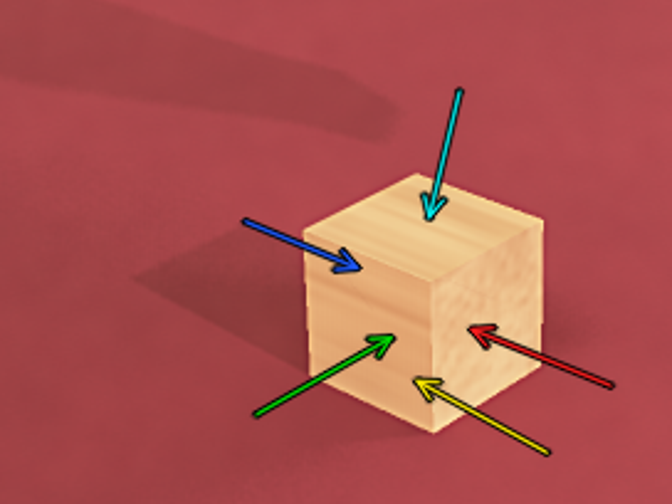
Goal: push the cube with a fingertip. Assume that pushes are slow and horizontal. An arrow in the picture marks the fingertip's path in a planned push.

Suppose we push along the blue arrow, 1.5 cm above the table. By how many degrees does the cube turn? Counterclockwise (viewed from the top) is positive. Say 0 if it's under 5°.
30
